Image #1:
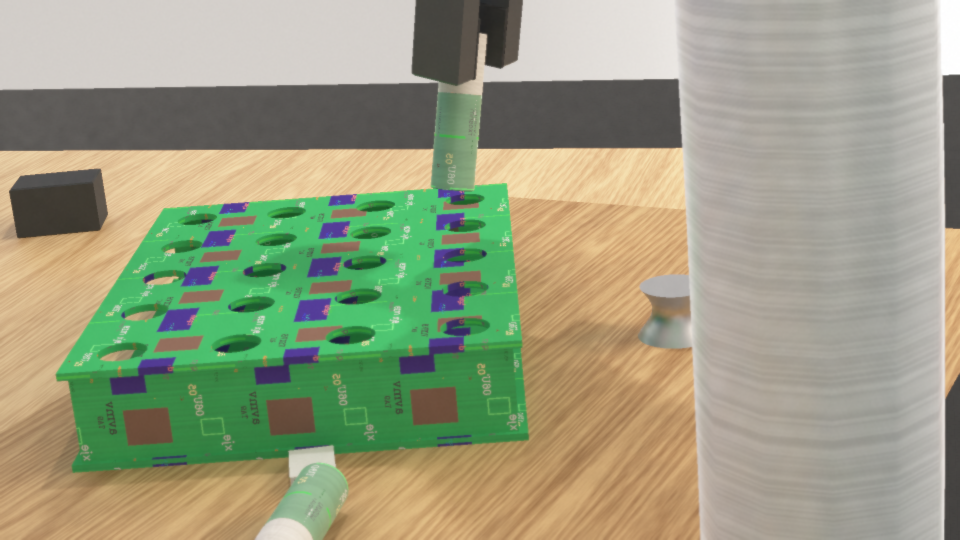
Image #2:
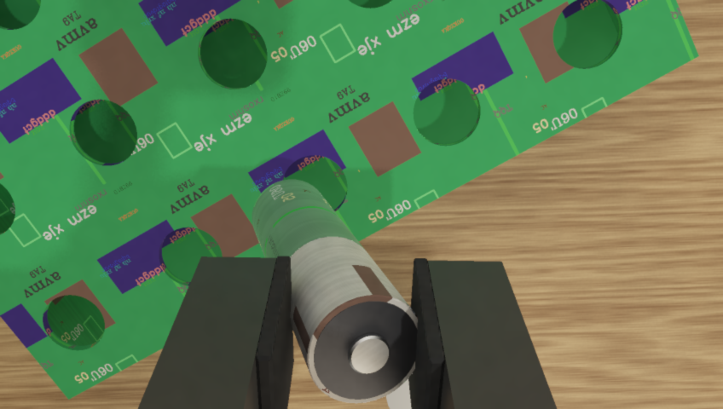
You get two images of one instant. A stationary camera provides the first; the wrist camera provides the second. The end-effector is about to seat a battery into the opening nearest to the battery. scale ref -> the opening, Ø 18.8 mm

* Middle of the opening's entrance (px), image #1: (465, 255)
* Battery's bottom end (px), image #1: (452, 189)
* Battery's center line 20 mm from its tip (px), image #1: (456, 141)
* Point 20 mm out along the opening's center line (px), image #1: (461, 210)
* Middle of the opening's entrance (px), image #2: (314, 187)
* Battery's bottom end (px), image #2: (289, 215)
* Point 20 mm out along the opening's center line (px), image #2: (310, 207)
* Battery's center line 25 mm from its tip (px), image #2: (311, 253)
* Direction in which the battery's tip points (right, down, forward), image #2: [-0.29, -0.30, 0.91]
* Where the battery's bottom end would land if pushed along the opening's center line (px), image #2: (300, 183)
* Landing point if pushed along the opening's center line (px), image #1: (457, 258)
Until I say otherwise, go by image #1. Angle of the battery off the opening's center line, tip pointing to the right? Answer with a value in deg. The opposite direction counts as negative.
-9
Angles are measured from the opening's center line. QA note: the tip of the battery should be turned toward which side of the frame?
Right
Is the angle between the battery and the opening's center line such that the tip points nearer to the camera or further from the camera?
Nearer
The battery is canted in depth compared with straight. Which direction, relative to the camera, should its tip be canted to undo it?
Away from the camera
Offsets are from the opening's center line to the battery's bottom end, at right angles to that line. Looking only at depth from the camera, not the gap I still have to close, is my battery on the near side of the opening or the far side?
It's on the near side.
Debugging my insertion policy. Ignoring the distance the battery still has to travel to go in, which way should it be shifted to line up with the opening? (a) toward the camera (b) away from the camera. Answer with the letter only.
b
